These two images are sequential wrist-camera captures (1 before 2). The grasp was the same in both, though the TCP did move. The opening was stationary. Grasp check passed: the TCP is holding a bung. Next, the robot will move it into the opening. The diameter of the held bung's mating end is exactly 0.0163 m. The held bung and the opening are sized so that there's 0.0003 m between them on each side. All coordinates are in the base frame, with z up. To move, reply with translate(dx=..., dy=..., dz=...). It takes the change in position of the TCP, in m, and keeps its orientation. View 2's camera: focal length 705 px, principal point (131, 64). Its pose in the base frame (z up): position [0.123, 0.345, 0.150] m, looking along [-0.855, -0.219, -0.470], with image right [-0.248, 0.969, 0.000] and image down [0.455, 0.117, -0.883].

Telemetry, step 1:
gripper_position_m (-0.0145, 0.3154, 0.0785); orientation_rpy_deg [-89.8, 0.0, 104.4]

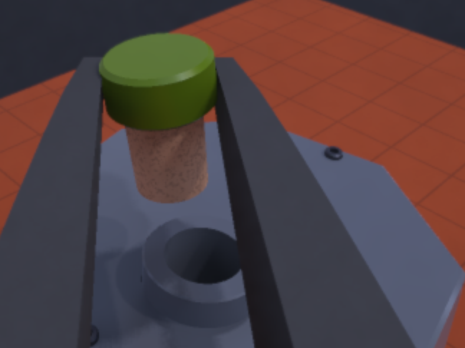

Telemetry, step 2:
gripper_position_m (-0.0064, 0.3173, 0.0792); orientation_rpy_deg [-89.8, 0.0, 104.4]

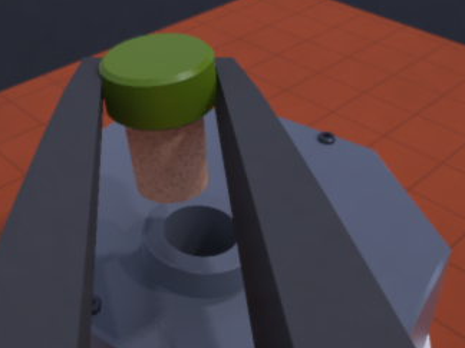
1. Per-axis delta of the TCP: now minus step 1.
(0.0081, 0.0019, 0.0007)

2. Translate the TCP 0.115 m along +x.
translate(dx=0.1150, dy=0.0000, dz=0.0000)

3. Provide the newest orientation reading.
[-89.8, 0.0, 104.4]
